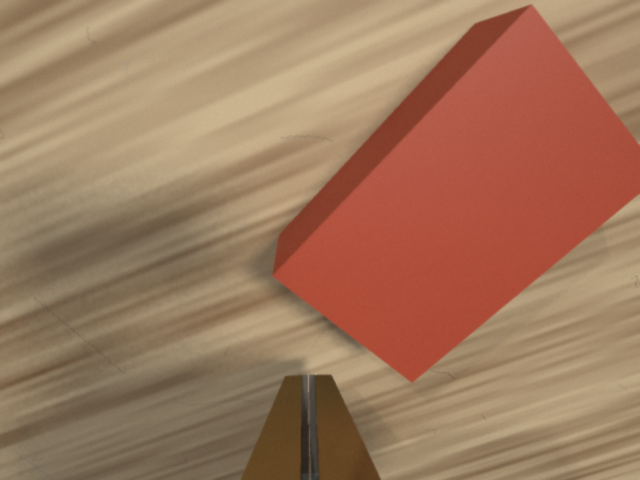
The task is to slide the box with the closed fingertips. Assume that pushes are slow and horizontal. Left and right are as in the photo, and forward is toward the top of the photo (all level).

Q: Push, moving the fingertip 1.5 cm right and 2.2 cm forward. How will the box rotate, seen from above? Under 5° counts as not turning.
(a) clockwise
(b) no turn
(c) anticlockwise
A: b

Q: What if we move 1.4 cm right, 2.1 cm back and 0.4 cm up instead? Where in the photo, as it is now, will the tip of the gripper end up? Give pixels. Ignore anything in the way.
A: (365, 458)
